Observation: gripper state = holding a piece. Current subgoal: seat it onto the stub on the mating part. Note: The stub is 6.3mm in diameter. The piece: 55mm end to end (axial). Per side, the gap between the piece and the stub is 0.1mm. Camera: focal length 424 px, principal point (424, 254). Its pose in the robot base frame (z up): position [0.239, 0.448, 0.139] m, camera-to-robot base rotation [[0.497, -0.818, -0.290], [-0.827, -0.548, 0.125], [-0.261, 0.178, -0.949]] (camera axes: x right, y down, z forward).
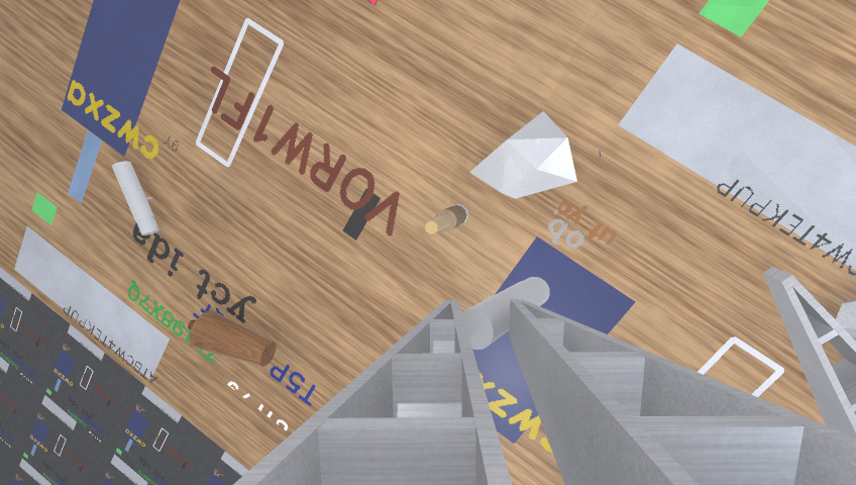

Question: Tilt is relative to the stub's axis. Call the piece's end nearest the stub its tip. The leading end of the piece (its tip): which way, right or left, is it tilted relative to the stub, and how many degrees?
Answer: Right, 18°

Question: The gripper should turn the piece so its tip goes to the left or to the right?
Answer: So the tip goes to the left.

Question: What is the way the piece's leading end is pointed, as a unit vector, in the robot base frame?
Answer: [0.15, -0.28, -0.95]

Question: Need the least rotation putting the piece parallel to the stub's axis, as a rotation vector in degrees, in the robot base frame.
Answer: [16, 9, 0]

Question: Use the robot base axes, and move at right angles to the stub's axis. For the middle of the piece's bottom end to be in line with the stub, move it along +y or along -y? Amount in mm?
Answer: +y, 54 mm

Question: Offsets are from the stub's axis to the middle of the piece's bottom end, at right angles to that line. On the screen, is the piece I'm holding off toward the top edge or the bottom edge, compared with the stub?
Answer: bottom

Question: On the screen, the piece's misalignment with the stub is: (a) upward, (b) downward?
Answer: (b) downward

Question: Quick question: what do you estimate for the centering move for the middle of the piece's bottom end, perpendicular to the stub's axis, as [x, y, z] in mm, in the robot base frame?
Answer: [-6.8, 53.9, 0.0]
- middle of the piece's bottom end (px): (535, 290)
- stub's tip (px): (431, 227)
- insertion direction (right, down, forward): [0.26, -0.18, 0.95]
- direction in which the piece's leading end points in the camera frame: [0.55, -0.14, 0.82]
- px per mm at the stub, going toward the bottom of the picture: 2.1
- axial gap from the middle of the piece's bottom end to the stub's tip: 22 mm
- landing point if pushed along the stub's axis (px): (536, 278)
